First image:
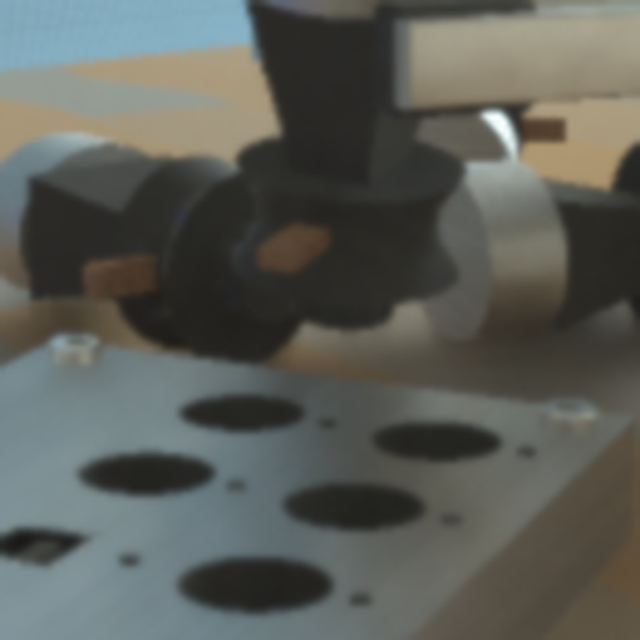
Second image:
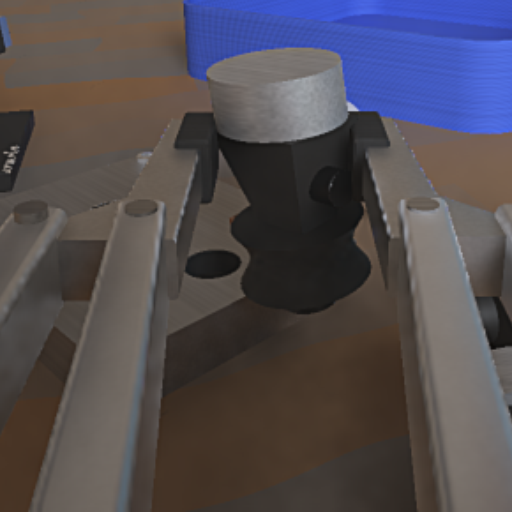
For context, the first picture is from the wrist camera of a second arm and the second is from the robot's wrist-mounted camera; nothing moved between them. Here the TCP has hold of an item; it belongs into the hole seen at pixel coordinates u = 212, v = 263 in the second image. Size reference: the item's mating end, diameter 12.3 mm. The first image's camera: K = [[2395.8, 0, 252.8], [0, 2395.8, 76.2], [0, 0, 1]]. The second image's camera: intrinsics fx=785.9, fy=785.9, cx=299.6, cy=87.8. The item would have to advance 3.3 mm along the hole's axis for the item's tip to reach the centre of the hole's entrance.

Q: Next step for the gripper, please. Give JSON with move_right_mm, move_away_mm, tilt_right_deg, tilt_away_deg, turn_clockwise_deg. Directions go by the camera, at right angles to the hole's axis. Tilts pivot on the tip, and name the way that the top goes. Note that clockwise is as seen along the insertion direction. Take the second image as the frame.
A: {"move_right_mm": -20.8, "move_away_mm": 22.6, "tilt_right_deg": 7, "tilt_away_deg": -1, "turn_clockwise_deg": 0}
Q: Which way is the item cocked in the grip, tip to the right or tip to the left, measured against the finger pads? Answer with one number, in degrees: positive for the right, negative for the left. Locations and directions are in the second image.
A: 8
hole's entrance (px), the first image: (242, 412)
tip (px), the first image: (342, 312)
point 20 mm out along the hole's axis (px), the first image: (243, 227)
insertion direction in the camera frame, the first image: [0.00, 0.99, 0.16]
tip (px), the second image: (309, 298)
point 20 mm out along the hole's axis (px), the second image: (207, 183)
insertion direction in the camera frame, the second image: [0.02, 0.96, 0.28]
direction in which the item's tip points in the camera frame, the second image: [0.14, 0.95, 0.28]
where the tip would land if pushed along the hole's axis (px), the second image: (310, 312)
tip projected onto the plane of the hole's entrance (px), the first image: (342, 340)
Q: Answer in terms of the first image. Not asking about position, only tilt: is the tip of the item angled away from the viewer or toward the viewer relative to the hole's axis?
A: away
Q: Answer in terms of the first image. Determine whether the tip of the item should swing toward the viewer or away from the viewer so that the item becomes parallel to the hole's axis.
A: toward
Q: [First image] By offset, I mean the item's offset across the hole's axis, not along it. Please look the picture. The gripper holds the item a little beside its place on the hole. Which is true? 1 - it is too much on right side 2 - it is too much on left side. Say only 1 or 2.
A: 1
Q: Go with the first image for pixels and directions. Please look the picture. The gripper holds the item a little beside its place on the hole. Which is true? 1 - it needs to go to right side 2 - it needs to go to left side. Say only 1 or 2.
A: 2
